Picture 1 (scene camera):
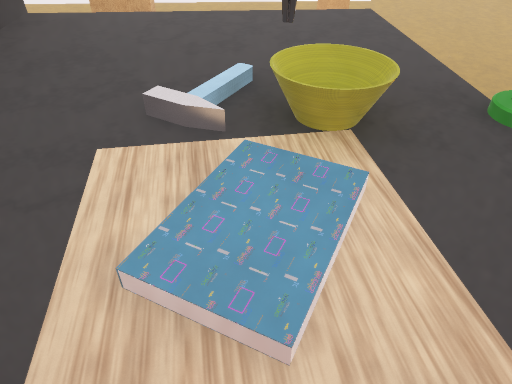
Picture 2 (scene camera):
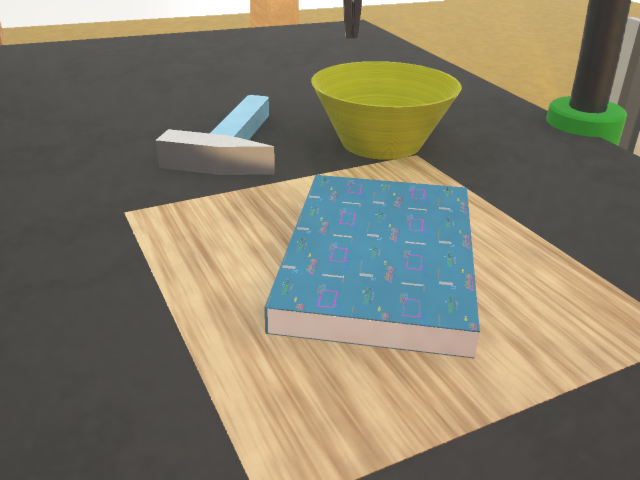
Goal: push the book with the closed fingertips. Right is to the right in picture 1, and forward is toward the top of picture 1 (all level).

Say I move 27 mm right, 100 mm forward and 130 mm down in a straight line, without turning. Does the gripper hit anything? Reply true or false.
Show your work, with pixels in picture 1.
Path of the gripper's tip: [287, 22] to [296, 100]
Height above the table: 136 mm to 6 mm
After 142 mm, a finger hits the bowl at [292, 90].
Answer: true
